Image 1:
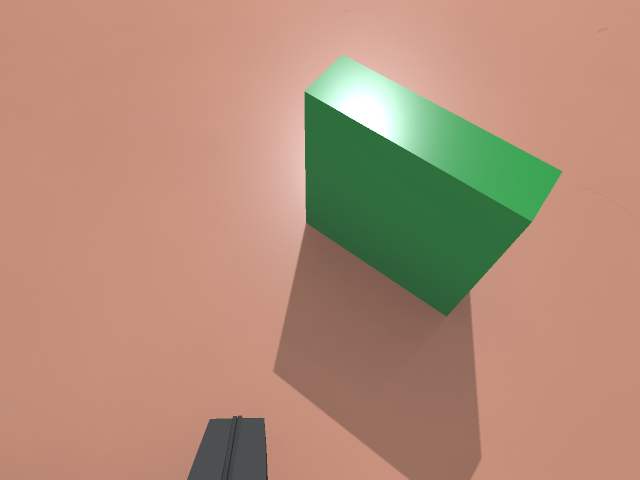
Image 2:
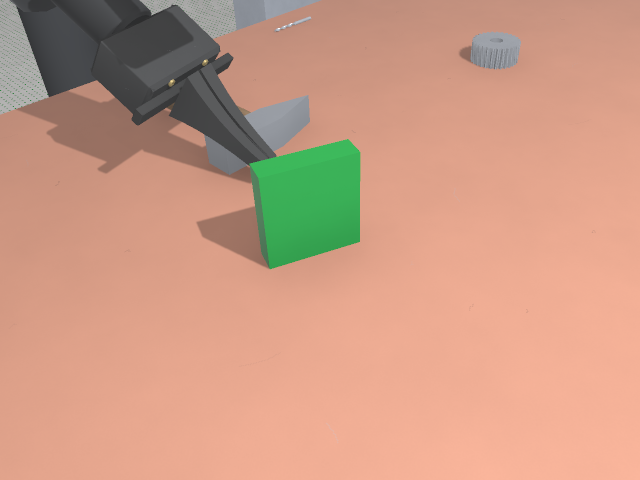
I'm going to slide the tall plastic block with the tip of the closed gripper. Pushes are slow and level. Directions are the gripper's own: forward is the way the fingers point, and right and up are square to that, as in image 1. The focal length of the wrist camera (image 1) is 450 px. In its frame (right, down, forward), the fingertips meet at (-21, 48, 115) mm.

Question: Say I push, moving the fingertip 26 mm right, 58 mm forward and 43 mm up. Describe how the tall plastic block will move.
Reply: It slides, and turns clockwise by about 20° (seen from above).

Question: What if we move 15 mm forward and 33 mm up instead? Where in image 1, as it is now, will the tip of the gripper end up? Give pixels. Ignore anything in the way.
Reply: (236, 290)
